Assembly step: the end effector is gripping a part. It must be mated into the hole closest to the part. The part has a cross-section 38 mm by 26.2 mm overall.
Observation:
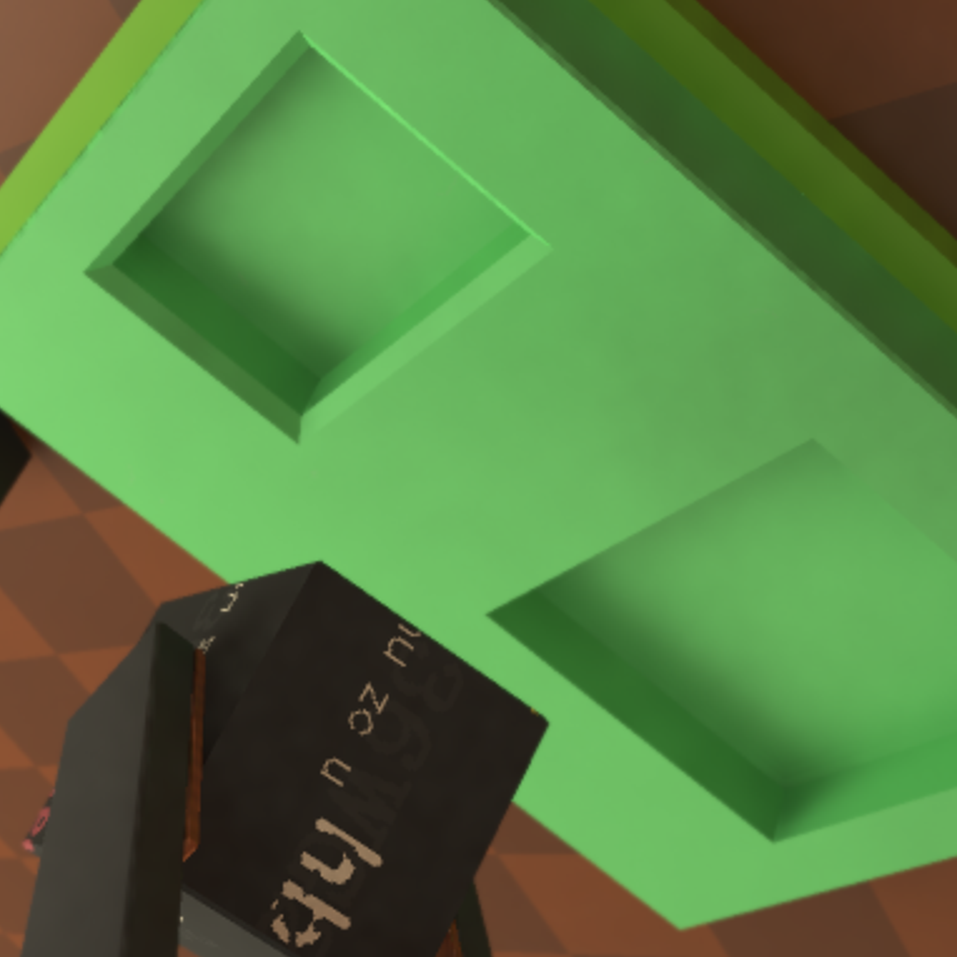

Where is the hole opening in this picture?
[299, 262]

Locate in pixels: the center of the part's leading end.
[339, 653]

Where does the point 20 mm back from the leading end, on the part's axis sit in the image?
[243, 833]

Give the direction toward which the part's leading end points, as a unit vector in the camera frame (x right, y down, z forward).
[0.49, -0.83, 0.27]

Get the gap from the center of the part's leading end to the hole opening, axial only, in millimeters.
35.6

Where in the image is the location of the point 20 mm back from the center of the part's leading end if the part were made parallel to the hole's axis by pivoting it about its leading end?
[266, 818]

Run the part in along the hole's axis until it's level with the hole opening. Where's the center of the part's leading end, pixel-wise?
[446, 411]

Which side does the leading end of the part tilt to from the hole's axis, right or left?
Right

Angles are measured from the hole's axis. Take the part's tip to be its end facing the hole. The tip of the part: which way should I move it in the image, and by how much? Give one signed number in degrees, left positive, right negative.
3°

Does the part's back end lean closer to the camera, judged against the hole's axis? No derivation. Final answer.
No

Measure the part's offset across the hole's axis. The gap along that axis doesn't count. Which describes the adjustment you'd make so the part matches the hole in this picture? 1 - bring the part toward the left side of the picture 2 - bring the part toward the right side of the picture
1

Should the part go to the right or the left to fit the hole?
It should go to the left.

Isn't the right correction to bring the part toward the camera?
Yes

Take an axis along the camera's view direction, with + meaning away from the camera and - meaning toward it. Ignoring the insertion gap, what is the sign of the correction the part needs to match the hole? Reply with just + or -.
-

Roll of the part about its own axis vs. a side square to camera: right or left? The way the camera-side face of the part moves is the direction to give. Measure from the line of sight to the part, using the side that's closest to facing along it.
Right
